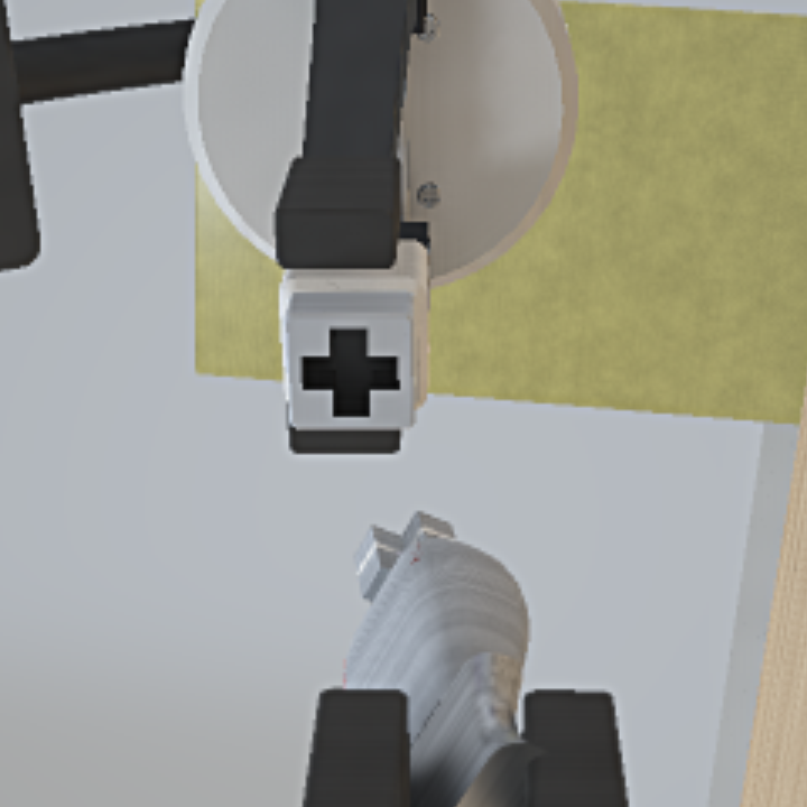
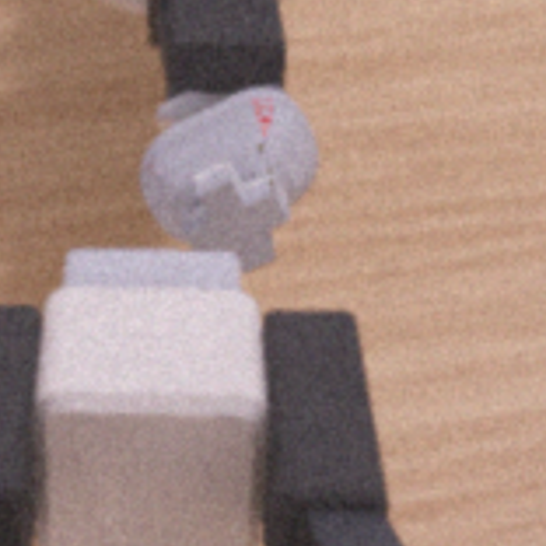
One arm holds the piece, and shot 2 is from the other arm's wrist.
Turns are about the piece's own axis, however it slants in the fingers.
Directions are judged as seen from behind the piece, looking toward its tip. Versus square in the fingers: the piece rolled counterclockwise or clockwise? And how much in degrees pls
29° clockwise
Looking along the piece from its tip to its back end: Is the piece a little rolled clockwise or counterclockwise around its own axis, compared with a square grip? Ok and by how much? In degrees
29° counterclockwise
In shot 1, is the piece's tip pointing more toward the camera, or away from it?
Away
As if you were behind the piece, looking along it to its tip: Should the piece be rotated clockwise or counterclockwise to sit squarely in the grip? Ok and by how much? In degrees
29° counterclockwise
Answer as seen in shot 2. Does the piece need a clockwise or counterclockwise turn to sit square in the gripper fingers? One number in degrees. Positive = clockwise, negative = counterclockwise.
29
